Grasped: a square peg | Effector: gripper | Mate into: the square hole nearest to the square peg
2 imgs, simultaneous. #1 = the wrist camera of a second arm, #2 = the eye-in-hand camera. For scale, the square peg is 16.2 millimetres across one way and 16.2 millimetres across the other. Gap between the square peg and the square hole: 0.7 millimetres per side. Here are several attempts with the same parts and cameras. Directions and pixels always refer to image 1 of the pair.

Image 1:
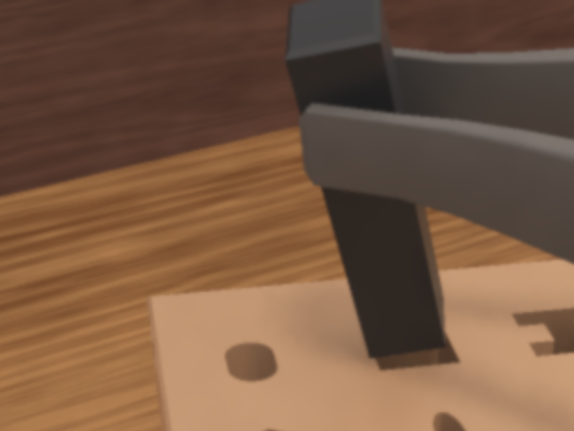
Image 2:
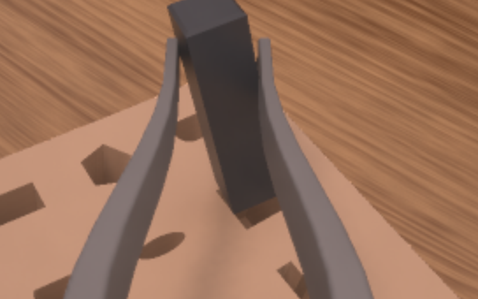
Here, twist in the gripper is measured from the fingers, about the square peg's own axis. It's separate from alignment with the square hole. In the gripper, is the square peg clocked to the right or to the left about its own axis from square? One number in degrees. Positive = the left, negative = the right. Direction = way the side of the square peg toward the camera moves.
-21
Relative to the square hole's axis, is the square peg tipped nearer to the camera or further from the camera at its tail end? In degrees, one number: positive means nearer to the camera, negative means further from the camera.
13
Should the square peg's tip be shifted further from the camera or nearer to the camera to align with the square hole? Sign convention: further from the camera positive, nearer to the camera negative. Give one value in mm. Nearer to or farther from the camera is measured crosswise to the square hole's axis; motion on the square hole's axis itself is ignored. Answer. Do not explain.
2
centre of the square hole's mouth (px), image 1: (411, 345)
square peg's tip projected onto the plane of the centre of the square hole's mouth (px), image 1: (406, 350)

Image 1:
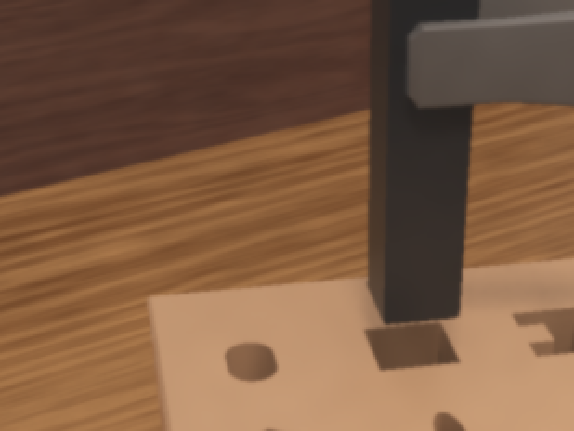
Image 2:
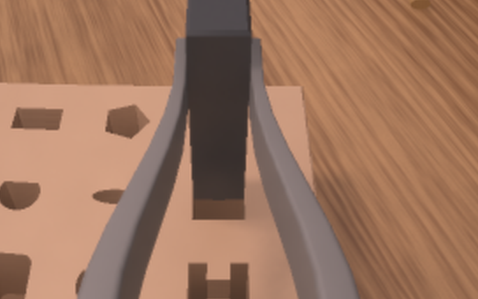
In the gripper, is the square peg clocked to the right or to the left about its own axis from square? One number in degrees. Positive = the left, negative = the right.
0
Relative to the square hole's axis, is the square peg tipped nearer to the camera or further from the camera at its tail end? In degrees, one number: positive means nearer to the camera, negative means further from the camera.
0
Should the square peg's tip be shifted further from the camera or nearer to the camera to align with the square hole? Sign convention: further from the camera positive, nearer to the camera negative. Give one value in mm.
0
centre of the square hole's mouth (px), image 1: (411, 345)
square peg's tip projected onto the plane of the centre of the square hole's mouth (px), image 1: (411, 345)

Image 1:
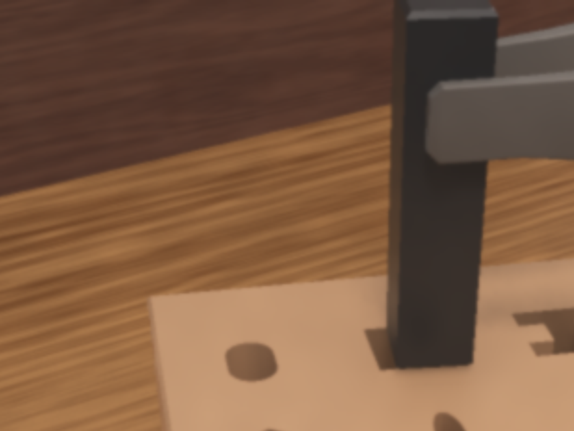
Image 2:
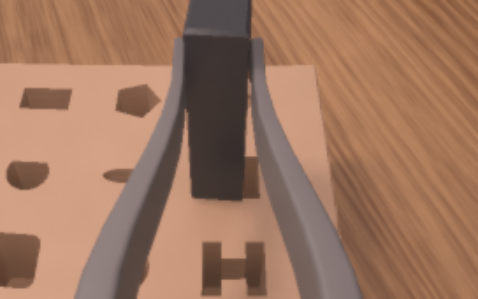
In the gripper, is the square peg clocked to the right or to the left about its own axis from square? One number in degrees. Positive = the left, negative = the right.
5
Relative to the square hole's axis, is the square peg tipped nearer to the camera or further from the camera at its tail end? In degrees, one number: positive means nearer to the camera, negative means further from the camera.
0
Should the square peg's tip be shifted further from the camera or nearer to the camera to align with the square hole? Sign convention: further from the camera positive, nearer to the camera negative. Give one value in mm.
4
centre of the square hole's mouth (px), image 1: (411, 345)
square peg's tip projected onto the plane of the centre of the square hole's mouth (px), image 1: (428, 355)

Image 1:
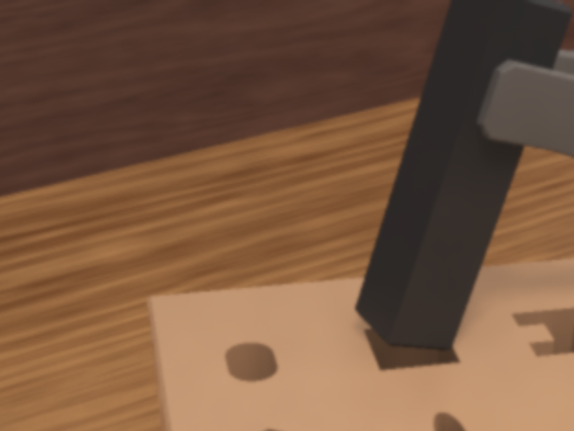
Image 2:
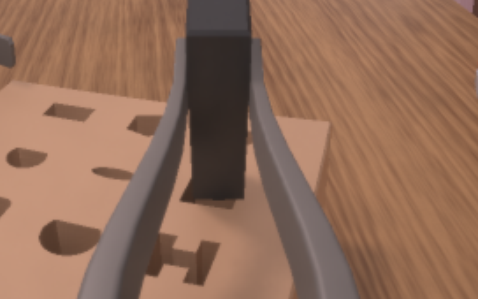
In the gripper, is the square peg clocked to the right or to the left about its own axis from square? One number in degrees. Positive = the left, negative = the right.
0
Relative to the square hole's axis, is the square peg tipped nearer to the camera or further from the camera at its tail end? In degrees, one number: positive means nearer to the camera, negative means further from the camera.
-9
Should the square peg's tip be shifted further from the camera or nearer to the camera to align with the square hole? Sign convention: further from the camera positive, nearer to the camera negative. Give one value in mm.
-1
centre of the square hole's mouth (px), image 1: (411, 345)
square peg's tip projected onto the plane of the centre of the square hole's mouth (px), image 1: (401, 342)

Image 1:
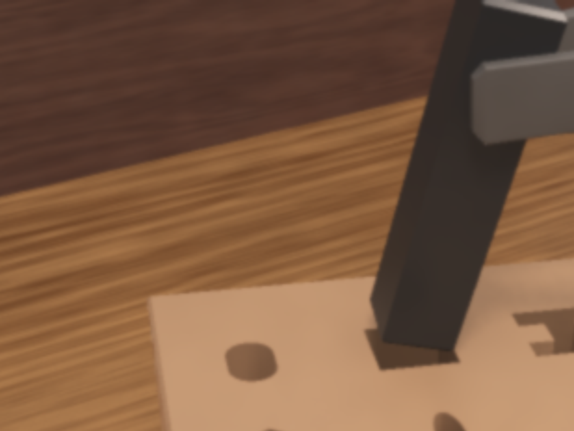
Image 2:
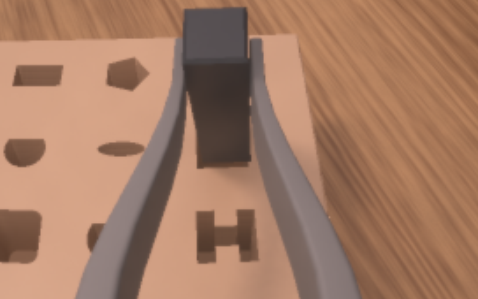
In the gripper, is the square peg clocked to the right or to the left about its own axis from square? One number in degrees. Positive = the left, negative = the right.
0
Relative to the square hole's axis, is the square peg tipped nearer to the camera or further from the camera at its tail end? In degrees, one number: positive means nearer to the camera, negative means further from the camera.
0
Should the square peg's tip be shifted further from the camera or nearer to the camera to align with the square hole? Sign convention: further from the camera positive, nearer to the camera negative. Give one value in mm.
-2
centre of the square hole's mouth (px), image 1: (411, 345)
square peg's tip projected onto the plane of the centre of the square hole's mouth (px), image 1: (409, 341)
